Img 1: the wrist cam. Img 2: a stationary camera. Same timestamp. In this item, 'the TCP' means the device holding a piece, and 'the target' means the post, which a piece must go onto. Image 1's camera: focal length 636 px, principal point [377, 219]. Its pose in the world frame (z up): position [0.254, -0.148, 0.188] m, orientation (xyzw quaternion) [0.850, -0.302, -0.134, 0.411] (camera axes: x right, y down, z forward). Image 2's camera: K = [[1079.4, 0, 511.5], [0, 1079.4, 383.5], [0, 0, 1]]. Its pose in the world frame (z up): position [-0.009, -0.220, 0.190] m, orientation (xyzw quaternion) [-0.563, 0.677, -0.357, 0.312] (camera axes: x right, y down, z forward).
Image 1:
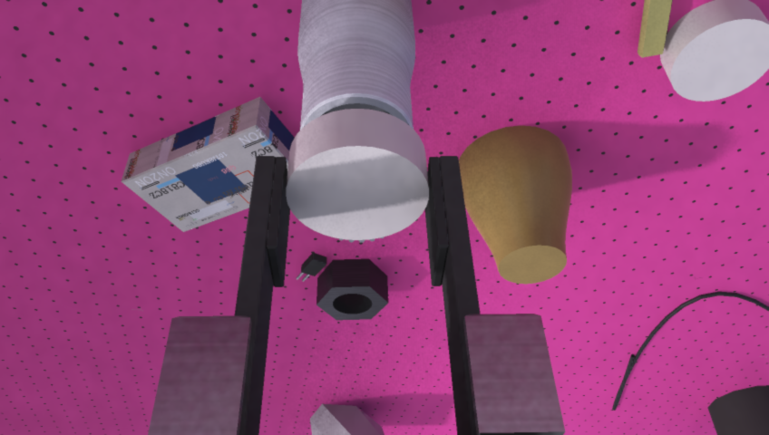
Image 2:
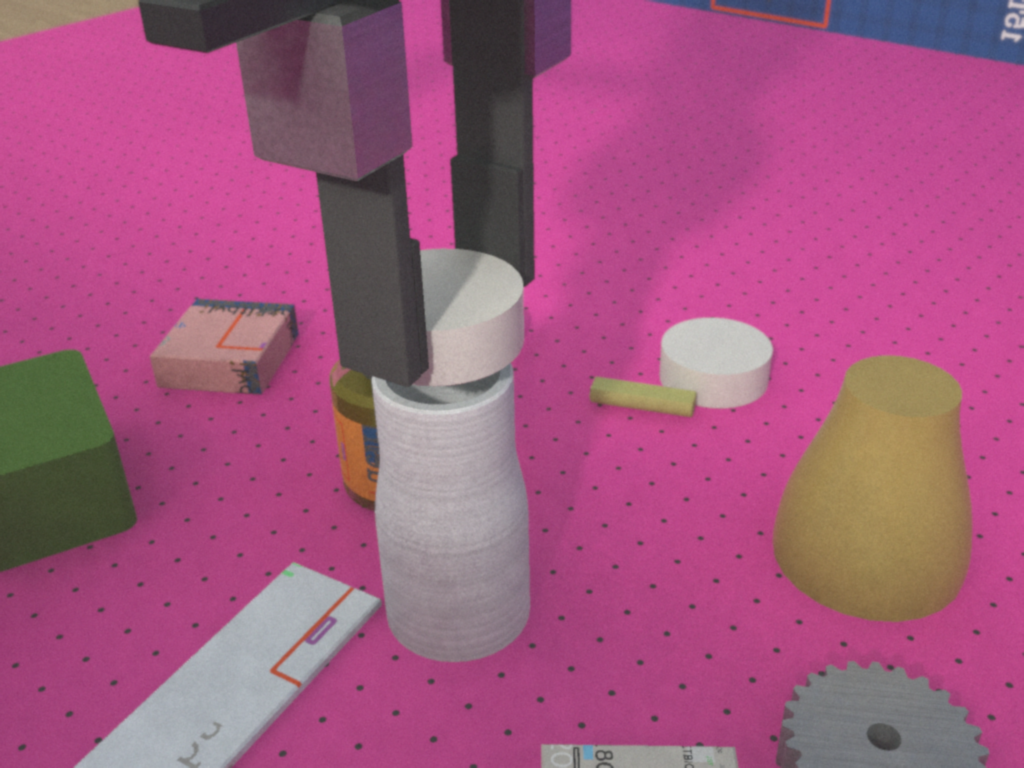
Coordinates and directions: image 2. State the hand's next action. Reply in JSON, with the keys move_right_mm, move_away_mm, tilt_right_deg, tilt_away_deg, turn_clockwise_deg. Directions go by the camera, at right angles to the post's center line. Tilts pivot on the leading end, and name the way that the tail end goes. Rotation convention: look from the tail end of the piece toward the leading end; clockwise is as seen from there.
{"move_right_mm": 0.0, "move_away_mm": -0.2, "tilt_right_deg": 0, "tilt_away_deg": 0, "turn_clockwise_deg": 0}
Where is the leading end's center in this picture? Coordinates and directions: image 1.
[357, 159]
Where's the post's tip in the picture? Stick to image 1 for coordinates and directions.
[356, 139]
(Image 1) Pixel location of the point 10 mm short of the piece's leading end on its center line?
[357, 189]
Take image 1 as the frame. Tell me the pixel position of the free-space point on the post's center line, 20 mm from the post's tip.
[357, 197]
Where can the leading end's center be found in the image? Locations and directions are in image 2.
[440, 341]
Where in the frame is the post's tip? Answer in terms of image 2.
[442, 371]
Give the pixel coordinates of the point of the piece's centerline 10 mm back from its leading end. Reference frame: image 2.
[437, 298]
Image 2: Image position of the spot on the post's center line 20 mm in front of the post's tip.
[437, 287]
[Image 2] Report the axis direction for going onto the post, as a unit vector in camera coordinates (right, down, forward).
[0.02, 0.83, 0.55]
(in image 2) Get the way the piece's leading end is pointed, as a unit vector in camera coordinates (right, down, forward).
[0.02, 0.83, 0.55]
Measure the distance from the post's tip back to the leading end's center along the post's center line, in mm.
7.4
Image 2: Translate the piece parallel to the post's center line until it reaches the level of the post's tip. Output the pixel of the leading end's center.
[442, 371]
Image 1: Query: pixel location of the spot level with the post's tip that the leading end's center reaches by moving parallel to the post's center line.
[357, 139]
